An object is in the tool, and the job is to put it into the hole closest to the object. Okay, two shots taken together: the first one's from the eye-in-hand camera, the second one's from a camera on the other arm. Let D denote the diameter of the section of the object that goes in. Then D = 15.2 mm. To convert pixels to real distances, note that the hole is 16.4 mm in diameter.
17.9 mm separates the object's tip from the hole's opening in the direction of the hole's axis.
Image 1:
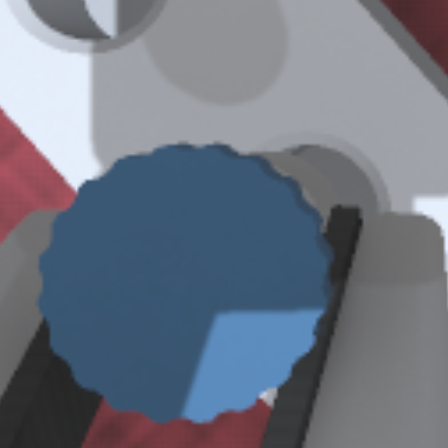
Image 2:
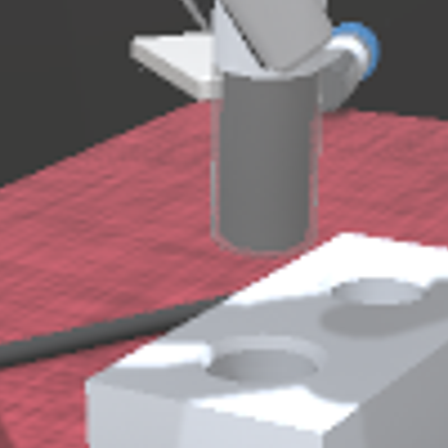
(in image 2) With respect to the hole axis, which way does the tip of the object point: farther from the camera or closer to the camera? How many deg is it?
5° farther

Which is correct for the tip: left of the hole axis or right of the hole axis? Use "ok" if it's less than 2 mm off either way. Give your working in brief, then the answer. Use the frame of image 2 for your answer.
Tip at (262, 240), hole at (262, 358)
Gap along the axis ≈ 17.9 mm
Pushed straight in, it lands at (263, 355)
Its miss has a component of 1.9 px right
Scale that way ≈ 6.75 px/mm
Offset = 1.9 / 6.75 = 0.3 mm
=> ok

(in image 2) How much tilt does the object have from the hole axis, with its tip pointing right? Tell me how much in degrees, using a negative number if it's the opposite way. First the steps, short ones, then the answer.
Tip at (262, 240)
20 mm back along its center line: (266, 109)
If it were straight, that would be at (261, 105)
The difference has a component of 5.2 px right
At about 7.11 px/mm, that's 5.2 / 7.11 = 0.7 mm
Its back end leans asin(0.7 / 20) = 2° that way, so its tip points left
=> -2

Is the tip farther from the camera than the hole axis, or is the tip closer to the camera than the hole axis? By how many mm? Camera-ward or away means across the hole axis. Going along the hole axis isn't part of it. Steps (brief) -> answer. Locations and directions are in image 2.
Tip at (262, 240), hole at (262, 358)
Gap along the axis ≈ 17.9 mm
Pushed straight in, it lands at (263, 355)
Its miss has a component of 2.3 px farther from the camera
Scale that way ≈ 2.45 px/mm
Offset = 2.3 / 2.45 = 0.9 mm
=> 0.9 mm farther
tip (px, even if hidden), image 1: (268, 222)
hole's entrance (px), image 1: (306, 215)
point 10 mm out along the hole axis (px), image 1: (290, 222)
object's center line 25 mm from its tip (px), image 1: (238, 244)
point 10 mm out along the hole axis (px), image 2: (261, 294)
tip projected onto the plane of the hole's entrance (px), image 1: (299, 210)

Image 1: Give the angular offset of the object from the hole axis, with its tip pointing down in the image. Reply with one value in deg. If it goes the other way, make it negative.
0

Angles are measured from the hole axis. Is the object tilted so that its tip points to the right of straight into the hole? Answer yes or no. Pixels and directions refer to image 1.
no

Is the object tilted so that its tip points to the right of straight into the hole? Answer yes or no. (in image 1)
no

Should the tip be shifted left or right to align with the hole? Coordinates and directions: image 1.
right
